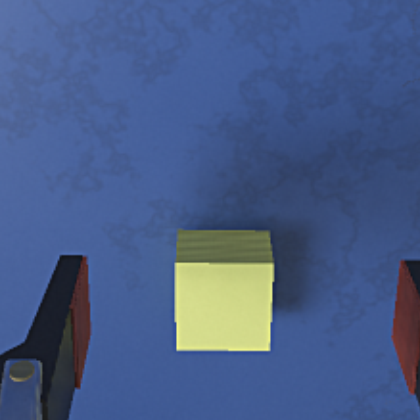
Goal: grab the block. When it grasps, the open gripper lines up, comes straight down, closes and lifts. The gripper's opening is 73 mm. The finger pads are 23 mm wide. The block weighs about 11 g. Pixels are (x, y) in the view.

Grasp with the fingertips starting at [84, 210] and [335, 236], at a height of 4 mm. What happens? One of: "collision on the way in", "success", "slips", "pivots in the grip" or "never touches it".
success
